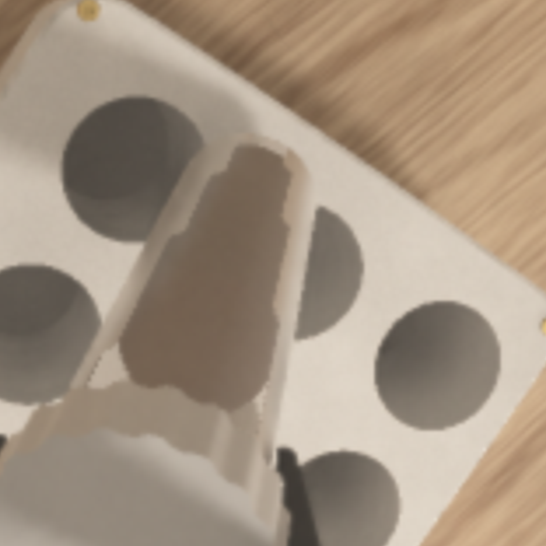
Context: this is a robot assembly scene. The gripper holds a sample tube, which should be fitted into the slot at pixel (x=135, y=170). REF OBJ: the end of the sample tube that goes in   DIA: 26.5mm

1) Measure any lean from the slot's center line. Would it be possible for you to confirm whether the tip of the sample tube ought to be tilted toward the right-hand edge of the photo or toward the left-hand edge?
It ought to be tilted toward the left-hand edge.
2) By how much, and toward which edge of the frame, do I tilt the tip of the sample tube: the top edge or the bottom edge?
8° toward the bottom edge
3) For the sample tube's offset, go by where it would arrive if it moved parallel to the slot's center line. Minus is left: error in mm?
20.1 mm
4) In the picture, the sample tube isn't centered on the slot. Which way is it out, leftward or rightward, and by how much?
Rightward, 20.1 mm
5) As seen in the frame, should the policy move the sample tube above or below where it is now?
Above
